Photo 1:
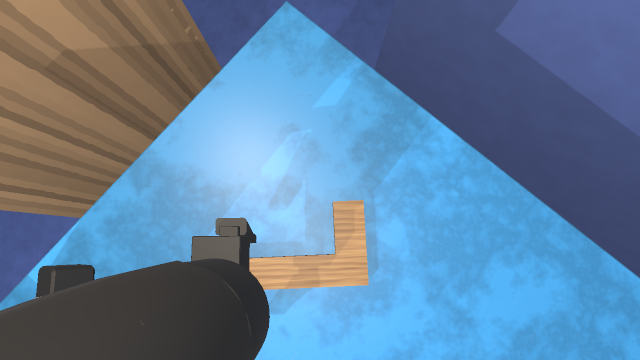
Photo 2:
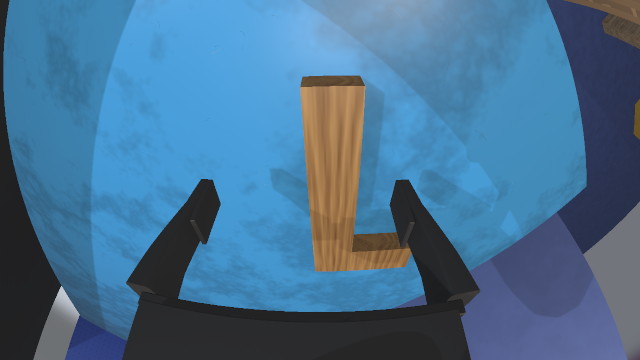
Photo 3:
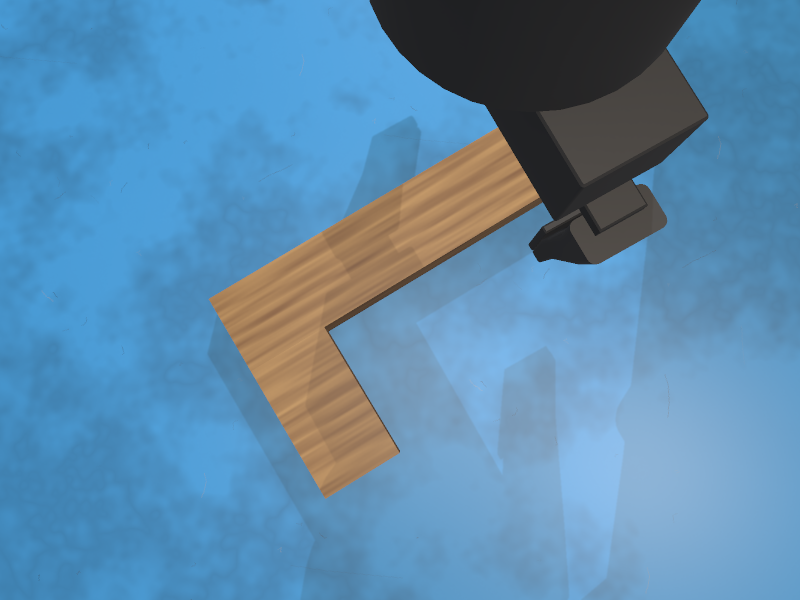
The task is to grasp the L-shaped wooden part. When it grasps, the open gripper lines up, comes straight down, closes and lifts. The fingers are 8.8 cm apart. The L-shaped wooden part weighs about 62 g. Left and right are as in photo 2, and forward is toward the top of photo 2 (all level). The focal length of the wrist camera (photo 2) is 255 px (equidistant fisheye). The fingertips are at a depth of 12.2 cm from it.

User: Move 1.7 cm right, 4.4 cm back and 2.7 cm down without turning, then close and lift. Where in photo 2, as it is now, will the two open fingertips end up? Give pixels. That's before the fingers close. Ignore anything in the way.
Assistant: (269, 213) and (396, 212)

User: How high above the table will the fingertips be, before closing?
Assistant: 0.9 cm

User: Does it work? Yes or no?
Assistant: Yes
